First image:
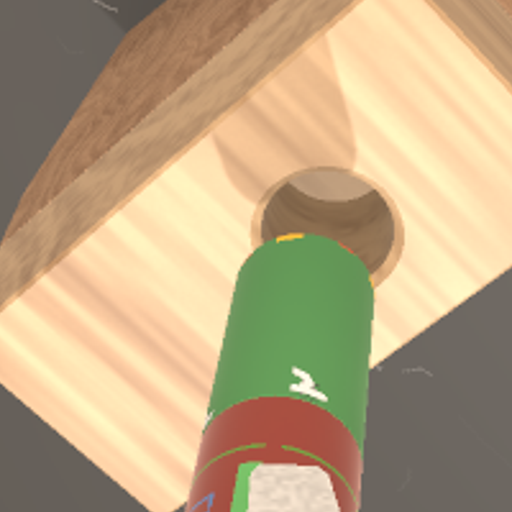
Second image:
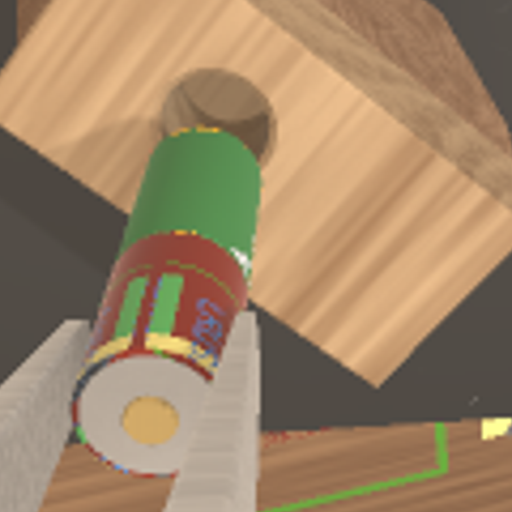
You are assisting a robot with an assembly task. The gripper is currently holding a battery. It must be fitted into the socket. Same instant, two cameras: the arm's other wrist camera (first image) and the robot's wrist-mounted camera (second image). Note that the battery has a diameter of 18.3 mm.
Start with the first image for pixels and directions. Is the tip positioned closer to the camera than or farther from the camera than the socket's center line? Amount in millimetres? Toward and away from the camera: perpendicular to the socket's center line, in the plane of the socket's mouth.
0.0 mm

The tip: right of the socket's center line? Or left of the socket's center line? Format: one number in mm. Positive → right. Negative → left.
-2.2

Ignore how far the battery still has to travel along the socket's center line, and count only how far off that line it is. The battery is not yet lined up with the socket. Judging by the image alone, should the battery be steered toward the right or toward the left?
Toward the right

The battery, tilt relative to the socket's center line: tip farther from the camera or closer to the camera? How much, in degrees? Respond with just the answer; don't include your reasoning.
closer, 1°

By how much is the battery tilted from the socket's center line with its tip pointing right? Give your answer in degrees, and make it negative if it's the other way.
1

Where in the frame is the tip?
(304,293)

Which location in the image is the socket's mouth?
(326,236)

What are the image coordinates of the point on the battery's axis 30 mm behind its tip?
(284,430)

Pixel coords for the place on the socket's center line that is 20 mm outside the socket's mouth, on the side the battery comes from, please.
(320,310)

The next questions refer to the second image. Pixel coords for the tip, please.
(204,179)

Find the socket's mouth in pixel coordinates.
(214,129)

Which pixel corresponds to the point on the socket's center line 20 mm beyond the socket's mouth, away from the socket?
(200,176)

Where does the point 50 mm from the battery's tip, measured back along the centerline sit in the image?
(166,347)

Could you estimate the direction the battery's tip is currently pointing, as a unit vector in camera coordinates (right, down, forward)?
[-0.03, -0.53, 0.85]

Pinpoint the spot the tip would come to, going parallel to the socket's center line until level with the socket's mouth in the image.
(215,141)

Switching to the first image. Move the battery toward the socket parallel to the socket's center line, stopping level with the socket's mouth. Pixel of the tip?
(311,234)

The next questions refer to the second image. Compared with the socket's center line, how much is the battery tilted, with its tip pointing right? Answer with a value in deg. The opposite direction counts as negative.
-1

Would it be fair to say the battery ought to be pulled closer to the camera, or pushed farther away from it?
pulled

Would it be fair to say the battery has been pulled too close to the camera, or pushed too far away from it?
pushed

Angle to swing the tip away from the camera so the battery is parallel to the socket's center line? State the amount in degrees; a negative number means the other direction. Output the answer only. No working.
1

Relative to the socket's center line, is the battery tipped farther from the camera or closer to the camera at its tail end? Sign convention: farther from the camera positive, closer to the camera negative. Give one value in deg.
1
